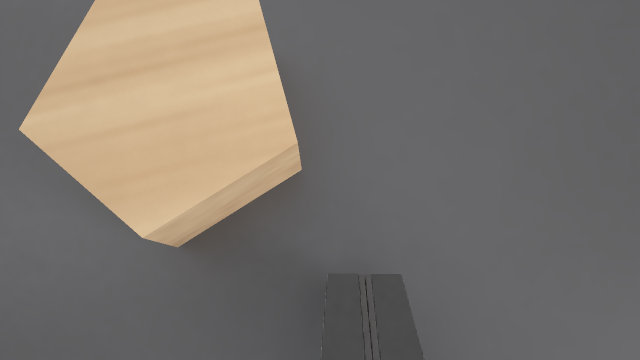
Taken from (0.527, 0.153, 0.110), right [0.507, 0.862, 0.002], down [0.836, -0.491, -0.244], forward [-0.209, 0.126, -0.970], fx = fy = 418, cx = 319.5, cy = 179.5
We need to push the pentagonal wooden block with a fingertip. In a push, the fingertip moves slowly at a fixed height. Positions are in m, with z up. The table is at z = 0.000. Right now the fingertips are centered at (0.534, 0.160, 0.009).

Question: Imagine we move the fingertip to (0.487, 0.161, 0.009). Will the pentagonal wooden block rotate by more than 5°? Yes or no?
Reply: Yes

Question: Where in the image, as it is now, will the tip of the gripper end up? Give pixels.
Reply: (267, 131)

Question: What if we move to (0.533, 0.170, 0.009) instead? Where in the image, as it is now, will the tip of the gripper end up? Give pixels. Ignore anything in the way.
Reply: (393, 272)

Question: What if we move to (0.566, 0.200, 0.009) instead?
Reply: (584, 327)

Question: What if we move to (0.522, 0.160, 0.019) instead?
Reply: (336, 246)

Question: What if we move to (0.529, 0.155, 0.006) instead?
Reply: (329, 288)
